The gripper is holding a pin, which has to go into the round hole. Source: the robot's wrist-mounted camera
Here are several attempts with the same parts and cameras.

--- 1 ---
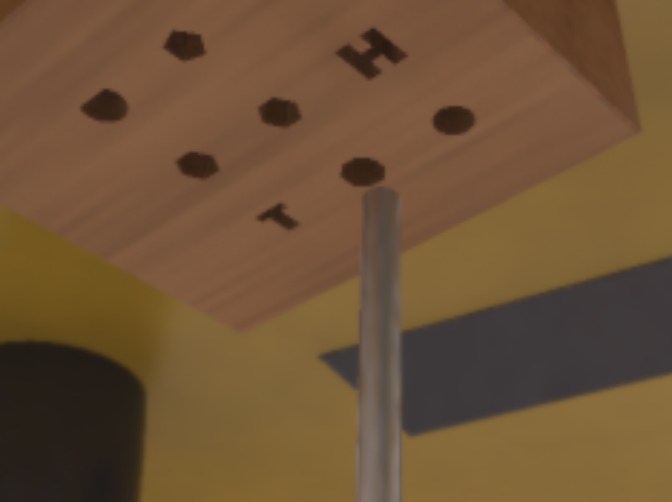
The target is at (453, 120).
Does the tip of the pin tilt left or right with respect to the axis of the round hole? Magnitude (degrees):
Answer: 0°
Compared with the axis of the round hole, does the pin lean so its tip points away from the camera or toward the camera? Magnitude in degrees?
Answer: 0°
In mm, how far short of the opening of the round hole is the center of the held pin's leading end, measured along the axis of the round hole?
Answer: 13.9 mm

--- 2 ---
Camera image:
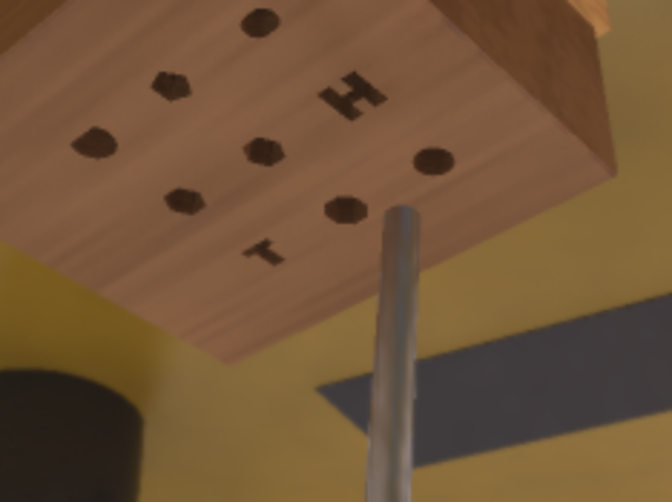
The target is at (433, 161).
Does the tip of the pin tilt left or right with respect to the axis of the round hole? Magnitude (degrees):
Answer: 2° right
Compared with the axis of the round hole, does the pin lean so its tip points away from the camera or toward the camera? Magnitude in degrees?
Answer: 3° away
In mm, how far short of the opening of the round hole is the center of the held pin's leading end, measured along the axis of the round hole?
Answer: 12.4 mm

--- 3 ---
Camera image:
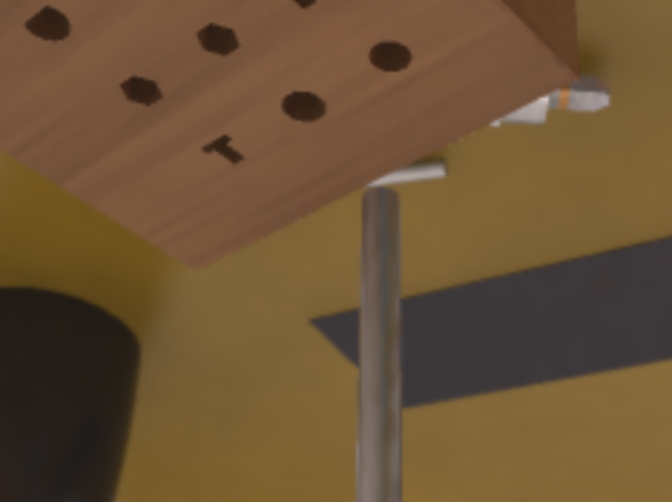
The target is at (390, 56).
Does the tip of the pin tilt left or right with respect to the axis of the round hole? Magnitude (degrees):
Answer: 4° left
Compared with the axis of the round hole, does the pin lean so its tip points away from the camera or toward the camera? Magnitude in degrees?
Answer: 0°
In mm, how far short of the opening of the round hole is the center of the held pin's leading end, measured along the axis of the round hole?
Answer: 20.8 mm

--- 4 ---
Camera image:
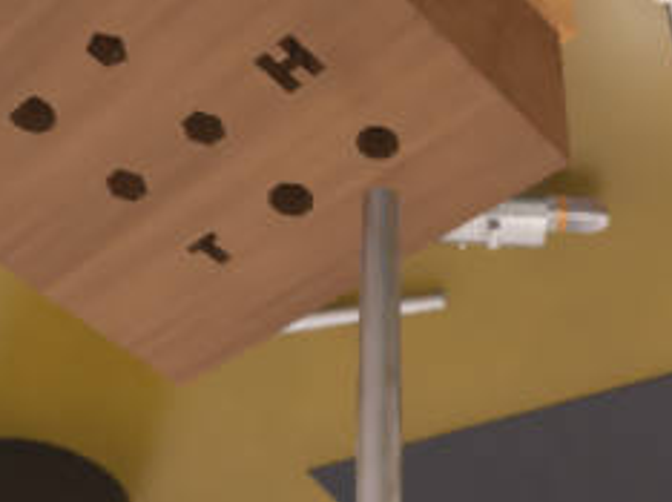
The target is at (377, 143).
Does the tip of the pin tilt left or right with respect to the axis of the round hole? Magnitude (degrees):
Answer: 5° left
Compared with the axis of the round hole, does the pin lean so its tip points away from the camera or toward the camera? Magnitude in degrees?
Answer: 9° toward
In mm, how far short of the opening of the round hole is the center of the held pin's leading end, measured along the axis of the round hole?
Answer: 10.8 mm

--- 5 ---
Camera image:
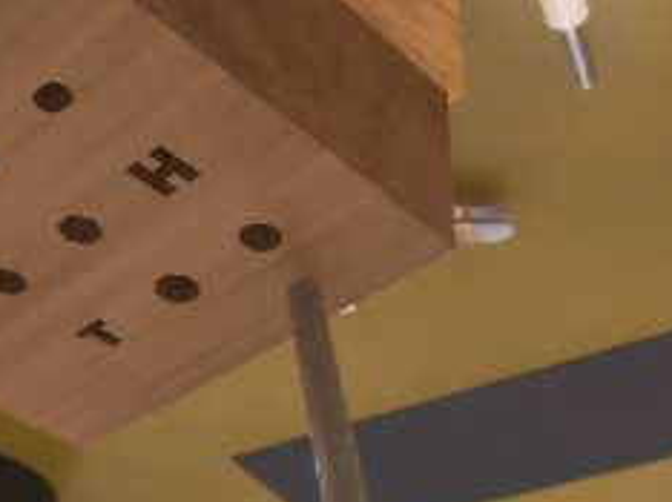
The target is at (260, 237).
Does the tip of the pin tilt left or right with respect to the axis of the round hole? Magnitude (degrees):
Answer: 9° left
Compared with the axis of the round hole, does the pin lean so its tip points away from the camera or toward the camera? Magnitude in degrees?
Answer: 16° away
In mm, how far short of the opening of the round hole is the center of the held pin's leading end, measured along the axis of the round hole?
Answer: 2.7 mm

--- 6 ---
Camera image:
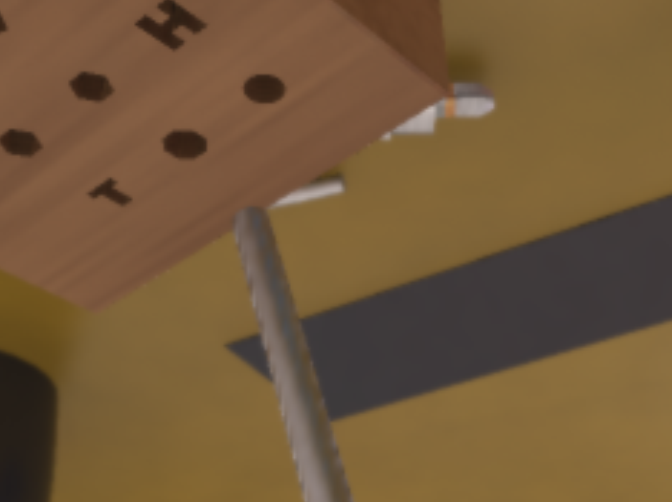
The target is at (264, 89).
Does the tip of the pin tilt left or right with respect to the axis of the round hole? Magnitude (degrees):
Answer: 14° left
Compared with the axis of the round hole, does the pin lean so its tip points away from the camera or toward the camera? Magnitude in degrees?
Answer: 3° away
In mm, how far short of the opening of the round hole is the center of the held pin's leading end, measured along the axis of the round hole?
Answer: 21.4 mm

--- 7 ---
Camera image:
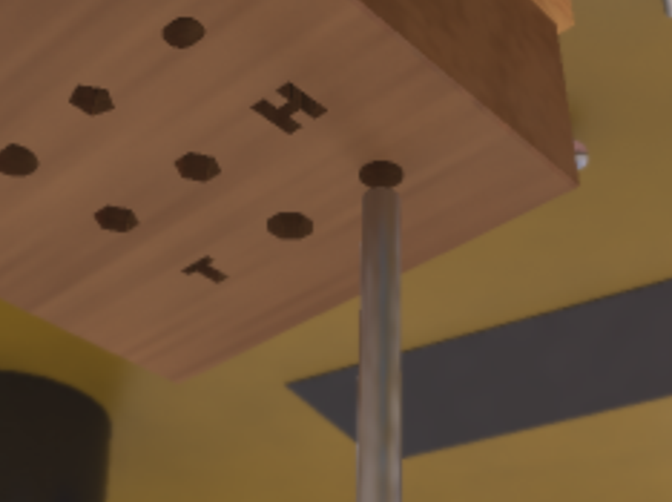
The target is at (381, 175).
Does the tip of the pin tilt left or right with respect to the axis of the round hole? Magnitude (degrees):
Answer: 0°
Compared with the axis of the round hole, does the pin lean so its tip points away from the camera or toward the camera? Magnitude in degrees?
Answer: 0°
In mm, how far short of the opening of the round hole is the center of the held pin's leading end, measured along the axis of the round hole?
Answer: 3.8 mm

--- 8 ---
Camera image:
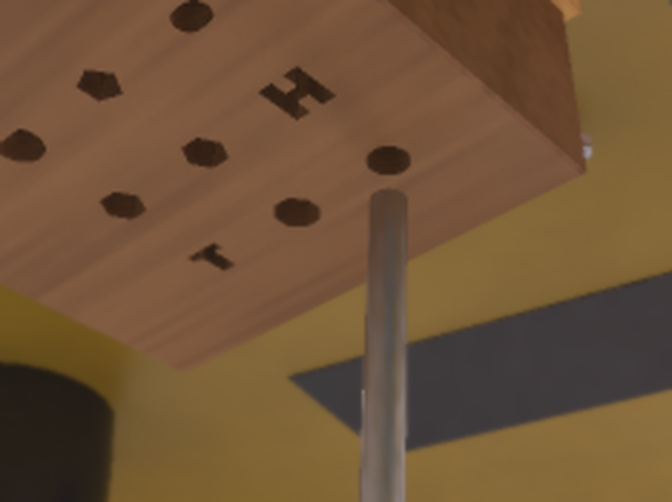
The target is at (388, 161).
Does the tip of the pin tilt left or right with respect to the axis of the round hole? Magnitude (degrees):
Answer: 1° right
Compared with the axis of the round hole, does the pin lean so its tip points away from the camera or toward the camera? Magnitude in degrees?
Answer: 0°
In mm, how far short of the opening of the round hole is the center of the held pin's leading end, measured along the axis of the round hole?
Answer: 5.2 mm
